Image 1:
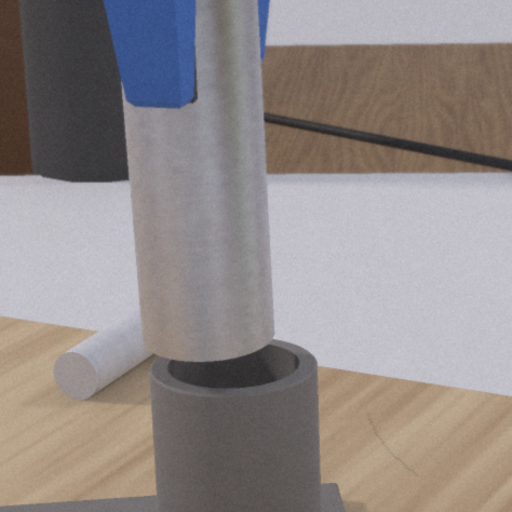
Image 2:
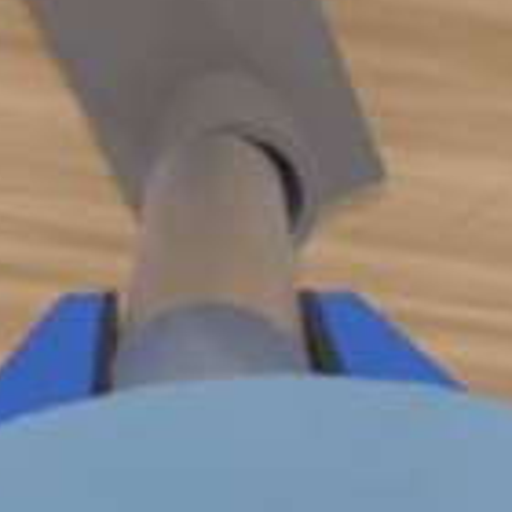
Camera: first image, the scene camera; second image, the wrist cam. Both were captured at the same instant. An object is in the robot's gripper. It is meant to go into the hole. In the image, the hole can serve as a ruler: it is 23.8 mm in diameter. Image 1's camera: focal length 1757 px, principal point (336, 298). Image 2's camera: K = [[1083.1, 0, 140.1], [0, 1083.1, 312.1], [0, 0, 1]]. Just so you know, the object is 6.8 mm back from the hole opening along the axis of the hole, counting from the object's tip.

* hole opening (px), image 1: (233, 364)
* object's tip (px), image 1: (208, 335)
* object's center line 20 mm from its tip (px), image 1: (201, 228)
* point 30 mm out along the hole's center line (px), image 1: (226, 203)
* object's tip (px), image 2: (214, 199)
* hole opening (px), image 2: (236, 202)
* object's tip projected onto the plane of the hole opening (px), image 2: (212, 187)
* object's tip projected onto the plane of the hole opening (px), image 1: (210, 371)
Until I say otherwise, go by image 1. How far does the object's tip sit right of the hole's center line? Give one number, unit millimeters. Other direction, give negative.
-4
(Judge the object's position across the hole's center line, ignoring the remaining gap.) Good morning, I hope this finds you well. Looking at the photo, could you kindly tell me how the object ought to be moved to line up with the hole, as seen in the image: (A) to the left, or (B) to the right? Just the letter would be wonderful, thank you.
B
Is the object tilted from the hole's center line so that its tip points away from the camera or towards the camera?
away
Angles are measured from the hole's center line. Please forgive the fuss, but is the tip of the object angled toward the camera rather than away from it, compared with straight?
No
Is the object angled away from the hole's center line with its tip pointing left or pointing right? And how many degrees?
1 degree right
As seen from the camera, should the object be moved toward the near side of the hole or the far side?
far
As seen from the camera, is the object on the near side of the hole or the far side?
near
